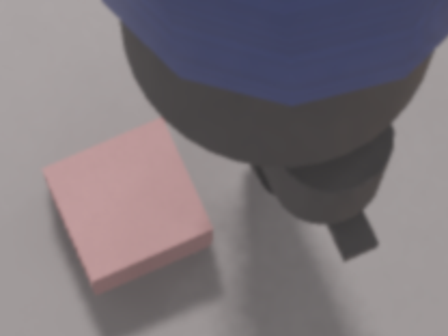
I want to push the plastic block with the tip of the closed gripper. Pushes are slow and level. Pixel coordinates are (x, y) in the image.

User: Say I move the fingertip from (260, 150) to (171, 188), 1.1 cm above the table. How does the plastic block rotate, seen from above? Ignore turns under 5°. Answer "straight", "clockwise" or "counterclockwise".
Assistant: straight
